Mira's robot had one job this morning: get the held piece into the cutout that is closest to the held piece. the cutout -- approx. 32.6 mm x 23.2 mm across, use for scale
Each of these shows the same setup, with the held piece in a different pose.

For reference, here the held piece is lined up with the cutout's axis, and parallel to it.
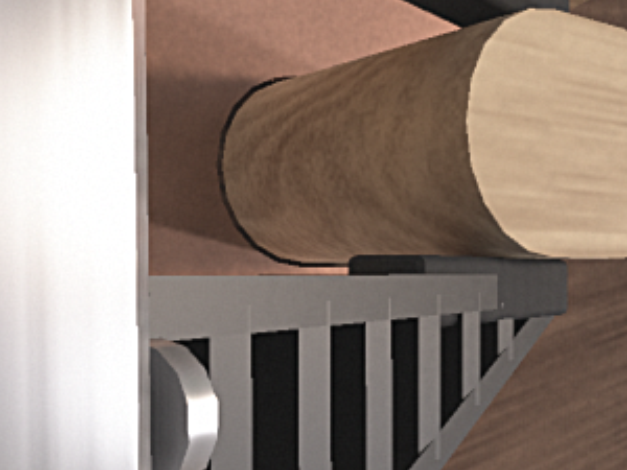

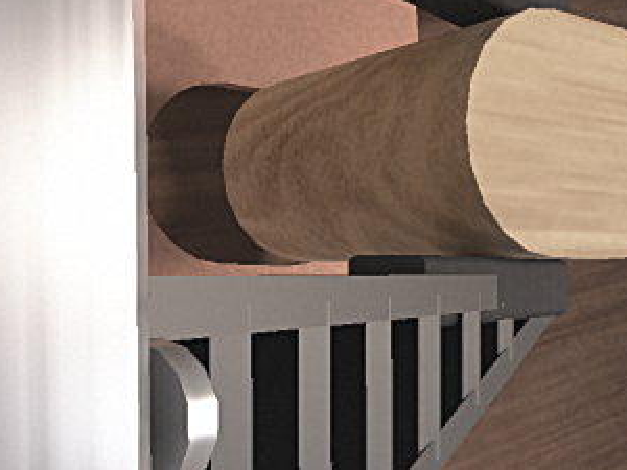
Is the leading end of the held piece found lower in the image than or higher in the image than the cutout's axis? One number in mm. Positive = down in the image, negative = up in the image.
0.5
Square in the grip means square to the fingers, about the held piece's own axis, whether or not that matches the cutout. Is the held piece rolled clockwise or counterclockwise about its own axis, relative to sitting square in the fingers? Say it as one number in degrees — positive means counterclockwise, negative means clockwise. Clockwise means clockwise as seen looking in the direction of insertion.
0
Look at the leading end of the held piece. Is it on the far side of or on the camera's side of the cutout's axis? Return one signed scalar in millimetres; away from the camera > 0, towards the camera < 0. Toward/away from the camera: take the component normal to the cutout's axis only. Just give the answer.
4.2
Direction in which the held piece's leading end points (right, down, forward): [-0.66, -0.03, 0.75]
